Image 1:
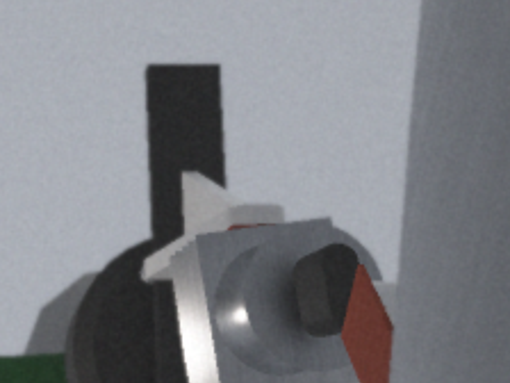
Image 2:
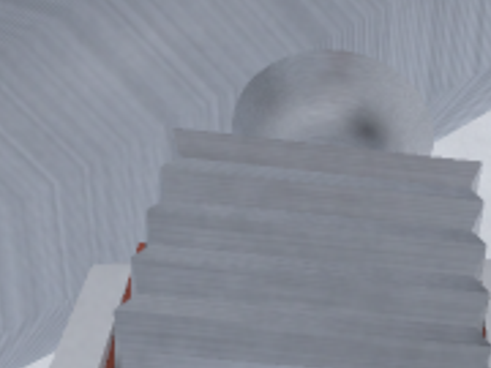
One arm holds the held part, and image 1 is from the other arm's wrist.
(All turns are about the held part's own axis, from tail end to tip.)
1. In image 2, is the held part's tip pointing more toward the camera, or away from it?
away
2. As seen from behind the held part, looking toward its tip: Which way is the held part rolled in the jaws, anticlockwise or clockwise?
clockwise
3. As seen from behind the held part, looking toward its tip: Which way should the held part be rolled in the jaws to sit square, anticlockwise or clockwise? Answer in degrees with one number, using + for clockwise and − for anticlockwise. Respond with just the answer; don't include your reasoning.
-7
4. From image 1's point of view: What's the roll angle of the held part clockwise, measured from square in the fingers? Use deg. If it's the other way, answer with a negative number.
-7
